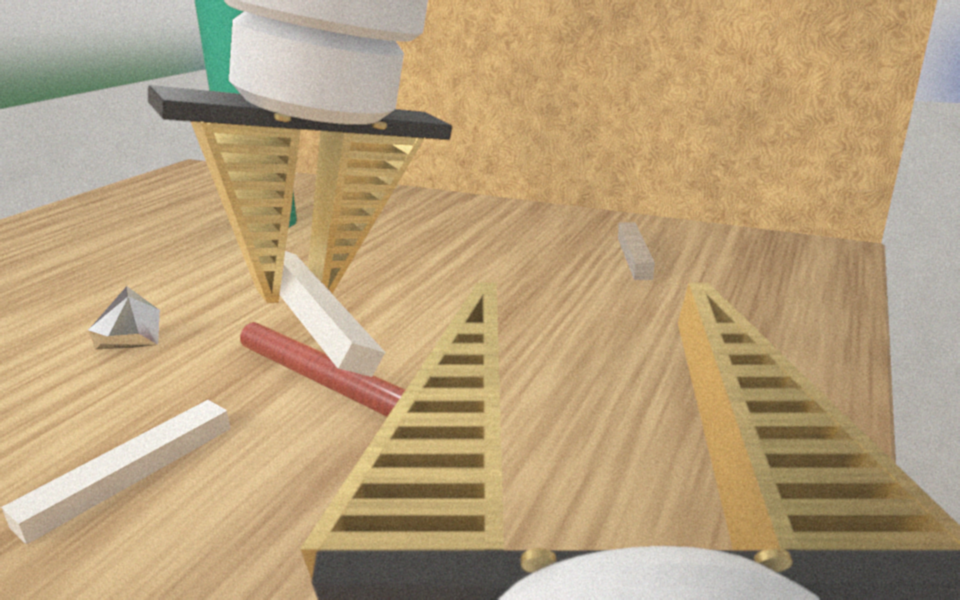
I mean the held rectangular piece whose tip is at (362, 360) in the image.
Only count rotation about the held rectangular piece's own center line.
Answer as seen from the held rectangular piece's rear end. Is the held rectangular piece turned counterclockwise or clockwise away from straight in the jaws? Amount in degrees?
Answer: counterclockwise, 22°
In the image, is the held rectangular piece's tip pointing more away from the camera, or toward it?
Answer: toward
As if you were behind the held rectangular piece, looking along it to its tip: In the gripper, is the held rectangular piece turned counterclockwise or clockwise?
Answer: counterclockwise
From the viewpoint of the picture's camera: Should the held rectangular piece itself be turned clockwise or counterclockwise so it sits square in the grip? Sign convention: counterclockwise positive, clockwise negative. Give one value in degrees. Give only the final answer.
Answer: +22
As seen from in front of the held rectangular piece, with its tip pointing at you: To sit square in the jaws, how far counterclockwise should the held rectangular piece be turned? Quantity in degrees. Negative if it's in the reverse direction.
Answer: +22
